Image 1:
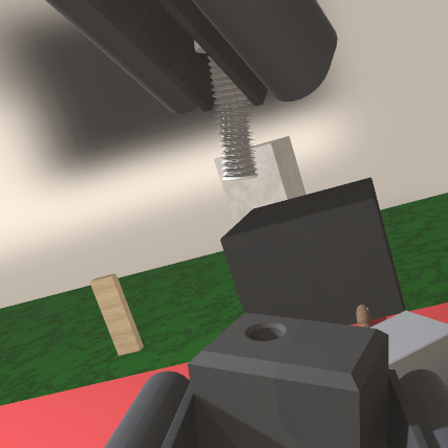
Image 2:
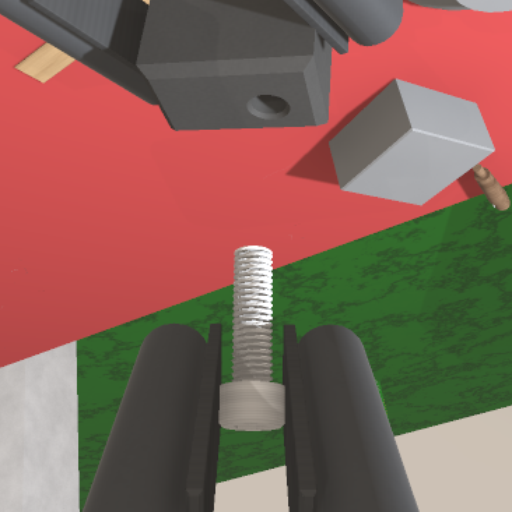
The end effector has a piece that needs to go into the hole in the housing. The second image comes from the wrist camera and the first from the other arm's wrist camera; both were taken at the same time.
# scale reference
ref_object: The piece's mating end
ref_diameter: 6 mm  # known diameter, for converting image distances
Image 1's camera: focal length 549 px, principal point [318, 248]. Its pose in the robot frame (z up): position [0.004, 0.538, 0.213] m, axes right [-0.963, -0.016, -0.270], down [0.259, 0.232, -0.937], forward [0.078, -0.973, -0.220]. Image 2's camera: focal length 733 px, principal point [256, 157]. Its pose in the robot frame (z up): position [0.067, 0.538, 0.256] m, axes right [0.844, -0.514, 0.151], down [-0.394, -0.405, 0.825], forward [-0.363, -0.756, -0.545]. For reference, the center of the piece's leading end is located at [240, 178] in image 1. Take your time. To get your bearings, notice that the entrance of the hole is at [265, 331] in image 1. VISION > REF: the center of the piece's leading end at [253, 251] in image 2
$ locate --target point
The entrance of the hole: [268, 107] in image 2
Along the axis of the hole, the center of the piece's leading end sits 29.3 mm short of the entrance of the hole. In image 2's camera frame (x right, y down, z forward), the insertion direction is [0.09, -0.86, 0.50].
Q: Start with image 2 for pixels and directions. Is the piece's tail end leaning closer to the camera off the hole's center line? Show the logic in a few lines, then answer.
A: If it were straight, the piece would be seen about 67° from end-on
It's seen about 70° from end-on
Its tail end leans 70 - 67 = 3° farther from the camera, so its tip points closer to the camera
=> no
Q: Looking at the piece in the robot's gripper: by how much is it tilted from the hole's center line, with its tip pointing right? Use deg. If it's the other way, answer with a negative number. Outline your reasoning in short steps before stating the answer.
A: Tip at [253, 251]
20 mm back along its center line: [252, 386]
If it were straight, that would be at [239, 384]
The difference has a component of 12.7 px right
At about 7.14 px/mm, that's 12.7 / 7.14 = 1.8 mm
Its tail end leans asin(1.8 / 20) = 5° that way, so its tip points left
=> -5
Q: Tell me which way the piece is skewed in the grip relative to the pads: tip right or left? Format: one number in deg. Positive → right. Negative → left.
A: 0
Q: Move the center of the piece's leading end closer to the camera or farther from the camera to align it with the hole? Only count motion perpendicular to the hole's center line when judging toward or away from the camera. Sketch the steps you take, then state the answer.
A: Image 2: tip at [253, 251], hole at [268, 107]
Image 1: tip at [240, 178], hole at [265, 331]
Let g be the gap along the axis, d the offset away from image 2's camera, and s the offset to the right in image 2
s ≈ -0.1 mm
In image 2 it looks 22.3 mm out along the axis: 0.83 g + 0.56 d = 22.3
In image 1 it looks -2.3 mm across the axis (right is positive): 0.66 d - 0.75 s = -2.3
Solving: g = 29.3 mm, d = -3.6 mm
=> farther
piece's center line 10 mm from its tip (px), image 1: [233, 115]
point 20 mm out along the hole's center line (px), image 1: [258, 227]
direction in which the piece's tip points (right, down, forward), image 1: [0.09, 0.97, 0.22]
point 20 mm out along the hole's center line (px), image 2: [258, 208]
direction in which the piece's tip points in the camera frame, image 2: [0.01, -0.89, 0.46]
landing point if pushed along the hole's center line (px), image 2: [269, 95]
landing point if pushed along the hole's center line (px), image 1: [253, 339]
